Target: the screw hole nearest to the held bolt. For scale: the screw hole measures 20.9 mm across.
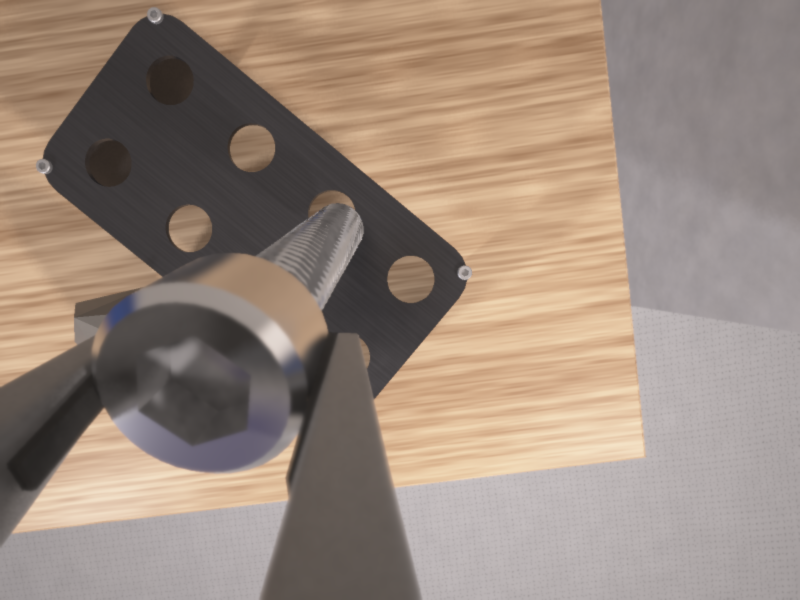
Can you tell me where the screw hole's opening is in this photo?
(331, 214)
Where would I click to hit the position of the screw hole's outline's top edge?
(331, 189)
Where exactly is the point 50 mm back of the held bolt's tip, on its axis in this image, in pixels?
(310, 260)
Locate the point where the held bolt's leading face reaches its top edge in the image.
(337, 204)
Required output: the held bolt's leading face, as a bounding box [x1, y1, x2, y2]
[316, 204, 361, 249]
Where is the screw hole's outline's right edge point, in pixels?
(355, 213)
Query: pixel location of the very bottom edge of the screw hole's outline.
(331, 237)
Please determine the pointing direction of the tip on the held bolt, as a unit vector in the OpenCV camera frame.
[0.05, -0.34, 0.94]
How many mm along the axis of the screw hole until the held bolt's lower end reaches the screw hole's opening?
Can't tell exactly from nearly end-on: probably 9 to 30 mm. A look from the side would settle it.
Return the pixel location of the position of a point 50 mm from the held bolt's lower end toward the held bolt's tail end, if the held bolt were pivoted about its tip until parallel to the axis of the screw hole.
(312, 210)
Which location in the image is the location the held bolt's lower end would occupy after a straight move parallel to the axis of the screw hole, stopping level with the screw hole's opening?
(346, 231)
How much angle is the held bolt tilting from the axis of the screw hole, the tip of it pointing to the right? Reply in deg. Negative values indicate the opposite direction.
+1.4
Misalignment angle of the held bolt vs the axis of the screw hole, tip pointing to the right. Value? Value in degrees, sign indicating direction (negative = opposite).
+1.4
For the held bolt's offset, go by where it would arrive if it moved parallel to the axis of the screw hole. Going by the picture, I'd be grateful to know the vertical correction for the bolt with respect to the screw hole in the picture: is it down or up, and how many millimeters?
Up, 7.8 mm
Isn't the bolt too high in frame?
No
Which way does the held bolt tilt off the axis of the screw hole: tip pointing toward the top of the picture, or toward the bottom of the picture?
Up
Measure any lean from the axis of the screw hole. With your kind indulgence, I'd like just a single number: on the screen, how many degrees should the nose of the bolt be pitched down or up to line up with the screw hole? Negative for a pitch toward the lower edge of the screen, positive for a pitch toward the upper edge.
-16.1°
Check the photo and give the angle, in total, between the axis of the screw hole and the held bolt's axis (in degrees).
16.2°
